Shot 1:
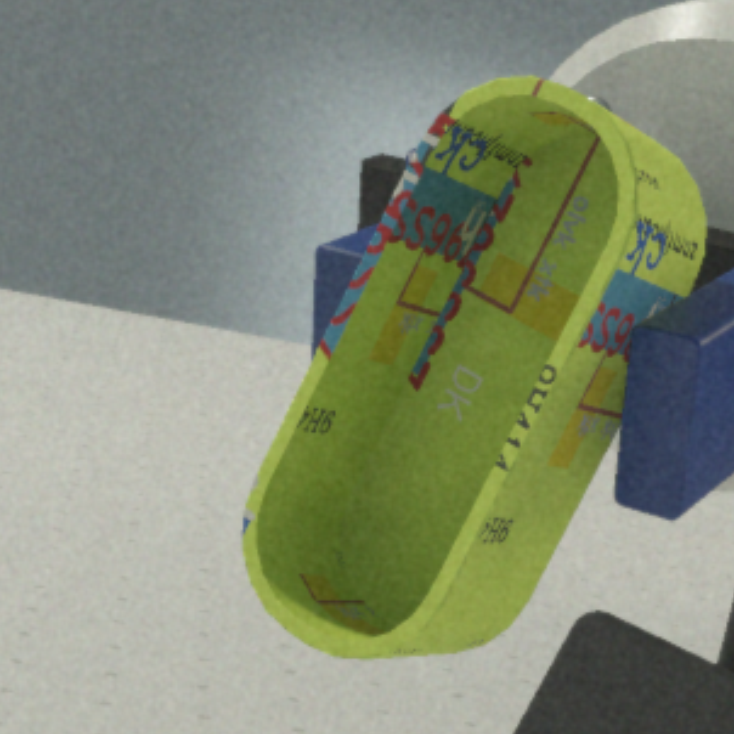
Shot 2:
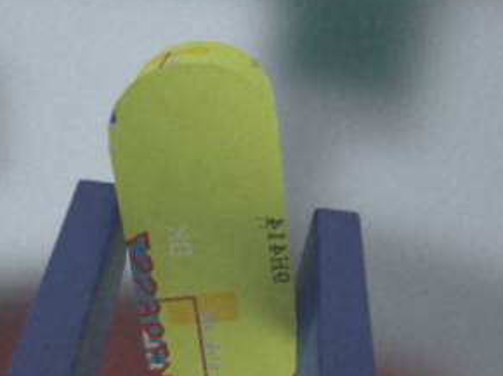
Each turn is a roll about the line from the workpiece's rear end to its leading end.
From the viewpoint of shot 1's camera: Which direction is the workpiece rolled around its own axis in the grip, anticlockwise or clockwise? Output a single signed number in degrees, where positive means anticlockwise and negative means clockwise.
-13

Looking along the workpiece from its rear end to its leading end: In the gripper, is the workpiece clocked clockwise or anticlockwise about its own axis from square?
Anticlockwise

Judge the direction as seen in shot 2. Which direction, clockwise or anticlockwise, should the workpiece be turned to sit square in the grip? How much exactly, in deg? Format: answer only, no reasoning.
13° clockwise

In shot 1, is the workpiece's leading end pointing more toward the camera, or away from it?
Toward
